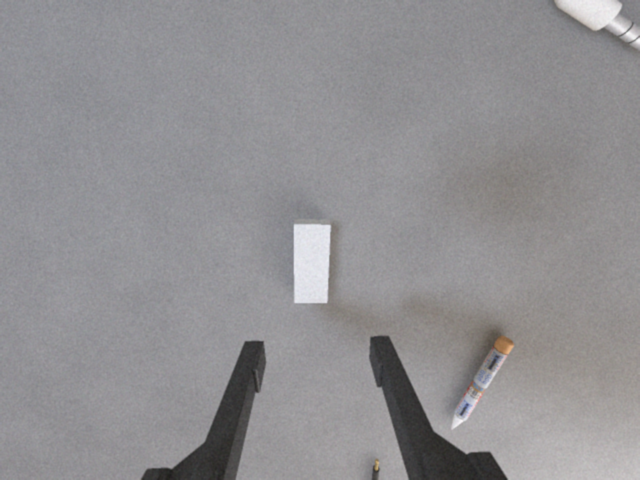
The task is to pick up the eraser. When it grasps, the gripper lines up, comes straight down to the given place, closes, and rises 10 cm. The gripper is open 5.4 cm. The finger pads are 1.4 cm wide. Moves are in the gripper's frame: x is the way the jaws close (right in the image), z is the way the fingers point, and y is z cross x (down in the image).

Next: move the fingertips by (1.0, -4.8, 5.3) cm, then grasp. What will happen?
It's held firmly, and lifts cleanly.
